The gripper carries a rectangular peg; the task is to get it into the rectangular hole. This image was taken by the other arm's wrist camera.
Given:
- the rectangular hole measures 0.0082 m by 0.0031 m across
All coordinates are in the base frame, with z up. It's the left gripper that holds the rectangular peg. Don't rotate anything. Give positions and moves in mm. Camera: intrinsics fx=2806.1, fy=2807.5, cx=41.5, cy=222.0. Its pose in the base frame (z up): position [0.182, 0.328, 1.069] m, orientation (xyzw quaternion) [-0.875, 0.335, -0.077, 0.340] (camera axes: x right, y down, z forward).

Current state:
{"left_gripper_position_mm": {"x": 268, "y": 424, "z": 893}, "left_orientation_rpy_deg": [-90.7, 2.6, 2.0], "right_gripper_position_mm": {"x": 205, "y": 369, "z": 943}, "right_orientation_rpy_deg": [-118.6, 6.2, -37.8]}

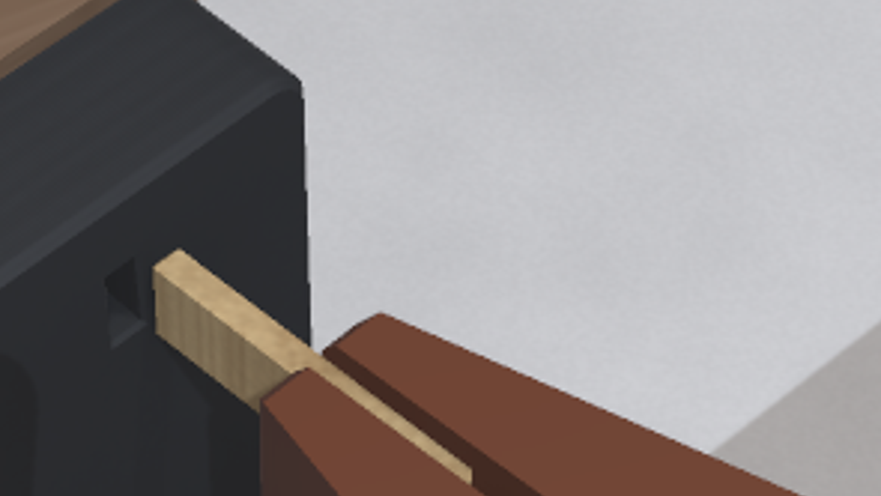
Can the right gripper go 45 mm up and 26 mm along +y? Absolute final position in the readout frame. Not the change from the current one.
{"x": 205, "y": 395, "z": 988}
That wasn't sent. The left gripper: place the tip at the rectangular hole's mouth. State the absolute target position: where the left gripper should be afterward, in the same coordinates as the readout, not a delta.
{"x": 264, "y": 424, "z": 894}
